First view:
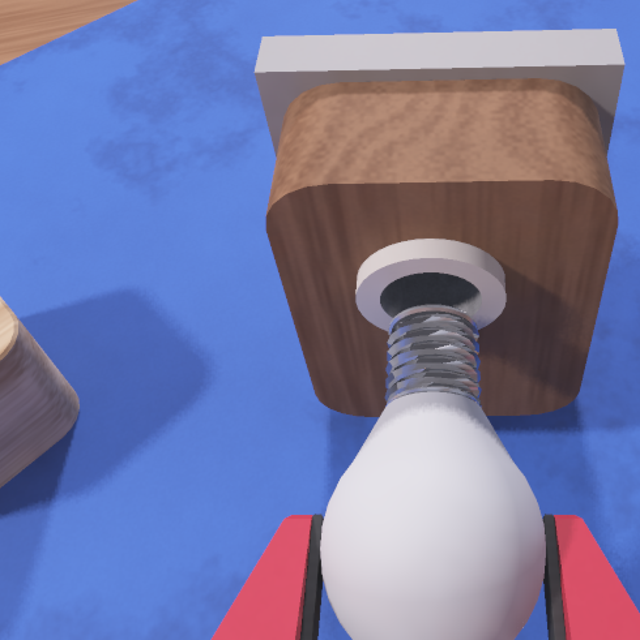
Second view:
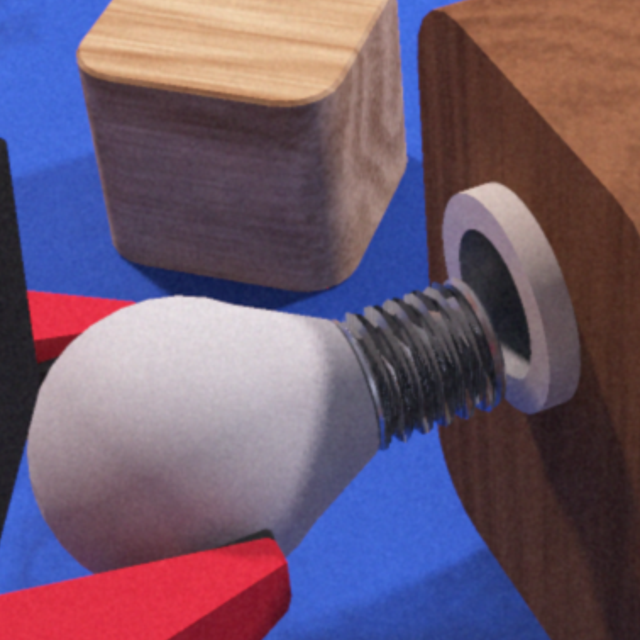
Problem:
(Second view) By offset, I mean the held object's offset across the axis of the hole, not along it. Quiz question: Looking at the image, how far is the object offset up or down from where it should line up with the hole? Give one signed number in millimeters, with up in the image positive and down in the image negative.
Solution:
-2.9 mm
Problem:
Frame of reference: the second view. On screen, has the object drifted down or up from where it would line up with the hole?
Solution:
Down
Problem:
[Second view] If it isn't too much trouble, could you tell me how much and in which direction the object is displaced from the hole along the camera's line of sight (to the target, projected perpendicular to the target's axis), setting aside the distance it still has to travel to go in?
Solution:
2.6 mm away from the camera
